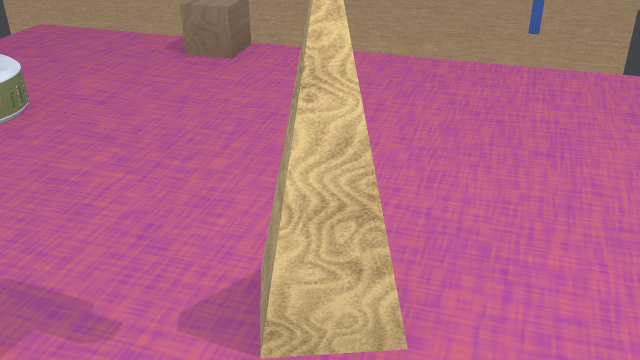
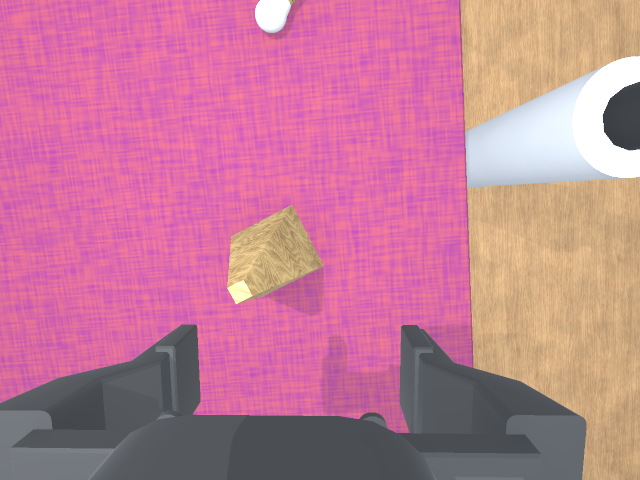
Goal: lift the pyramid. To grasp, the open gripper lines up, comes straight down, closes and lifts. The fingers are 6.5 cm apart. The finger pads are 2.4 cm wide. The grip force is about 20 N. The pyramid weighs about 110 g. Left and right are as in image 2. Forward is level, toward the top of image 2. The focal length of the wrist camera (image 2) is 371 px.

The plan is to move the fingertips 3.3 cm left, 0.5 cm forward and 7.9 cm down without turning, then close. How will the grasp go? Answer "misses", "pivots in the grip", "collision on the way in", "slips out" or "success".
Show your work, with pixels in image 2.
Open fingertips: (189, 288) and (309, 288)
Their height above the table: 12.1 cm
Way in: clear.
The fingers overlap it by 1.5 cm from their tips.
Width at the pads: 1.9 cm
Once gripped, the pads press on it about 15° from head-on.
Weight: about 110 g
Center of mass: (270, 259), 0.0 cm horizontally from the middle of where it's gripped
The pads can hold that.
Answer: success
